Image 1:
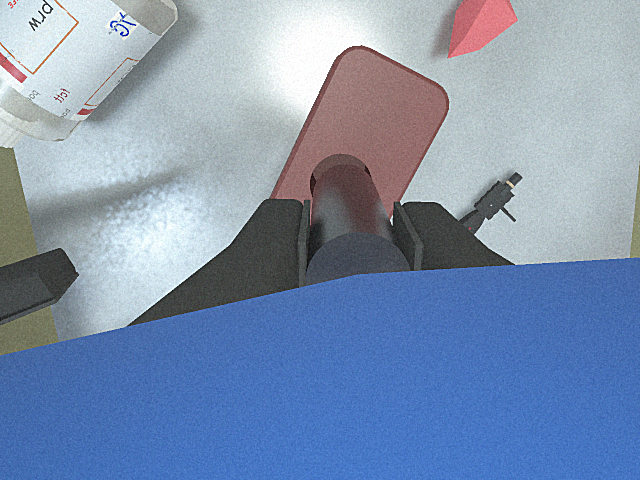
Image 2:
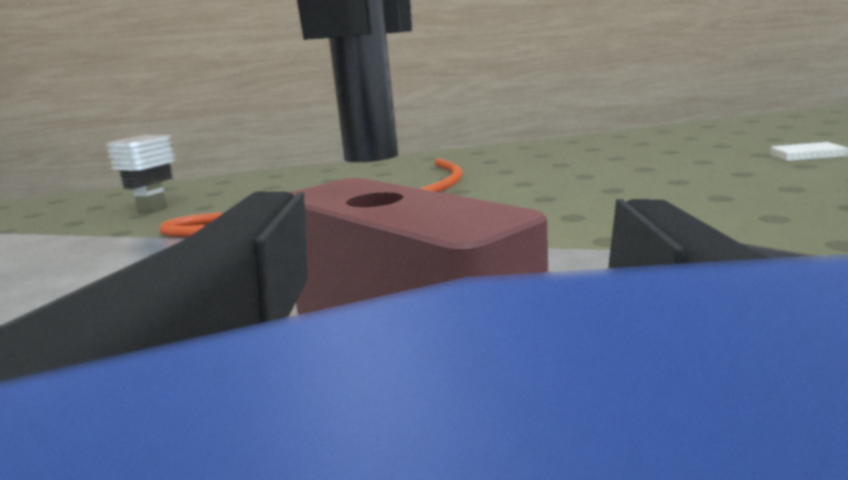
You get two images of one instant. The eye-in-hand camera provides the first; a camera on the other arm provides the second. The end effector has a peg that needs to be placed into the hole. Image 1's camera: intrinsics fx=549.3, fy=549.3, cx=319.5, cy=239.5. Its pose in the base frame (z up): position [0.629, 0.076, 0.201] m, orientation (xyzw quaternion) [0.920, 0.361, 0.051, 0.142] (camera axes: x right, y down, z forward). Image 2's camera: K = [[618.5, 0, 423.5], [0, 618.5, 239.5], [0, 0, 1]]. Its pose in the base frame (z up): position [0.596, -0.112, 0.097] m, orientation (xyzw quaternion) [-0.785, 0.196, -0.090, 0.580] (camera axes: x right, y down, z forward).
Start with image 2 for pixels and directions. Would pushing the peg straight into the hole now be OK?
Yes. It's lined up and straight, so slide it straight in.
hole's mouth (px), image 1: (340, 185)
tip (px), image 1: (344, 195)
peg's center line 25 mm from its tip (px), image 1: (348, 222)
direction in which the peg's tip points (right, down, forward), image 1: [0.01, -0.30, 0.95]
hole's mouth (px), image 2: (374, 199)
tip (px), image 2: (371, 156)
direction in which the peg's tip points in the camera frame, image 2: [0.09, 0.95, 0.31]
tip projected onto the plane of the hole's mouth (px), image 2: (376, 199)
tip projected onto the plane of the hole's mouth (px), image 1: (343, 185)
